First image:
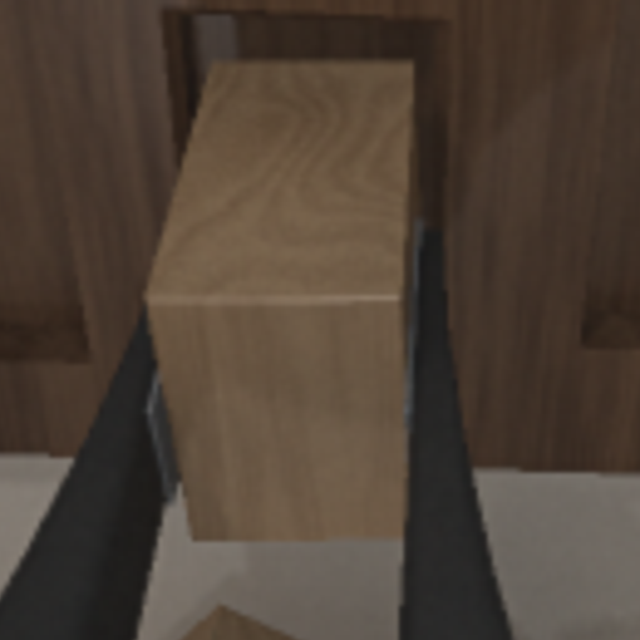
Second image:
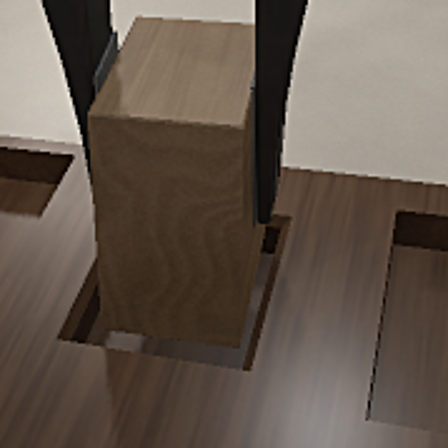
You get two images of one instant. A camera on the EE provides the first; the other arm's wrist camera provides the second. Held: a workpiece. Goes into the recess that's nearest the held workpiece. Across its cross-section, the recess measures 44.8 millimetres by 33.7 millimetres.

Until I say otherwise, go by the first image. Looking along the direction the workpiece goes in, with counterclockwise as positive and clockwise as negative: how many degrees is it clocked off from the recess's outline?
3°

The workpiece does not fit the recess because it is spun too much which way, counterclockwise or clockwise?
counterclockwise

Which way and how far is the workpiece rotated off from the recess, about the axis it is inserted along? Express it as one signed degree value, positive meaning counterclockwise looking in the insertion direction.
+3°

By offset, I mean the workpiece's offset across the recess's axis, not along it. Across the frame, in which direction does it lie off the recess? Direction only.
right

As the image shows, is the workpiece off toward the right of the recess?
Yes

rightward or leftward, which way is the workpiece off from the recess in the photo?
rightward
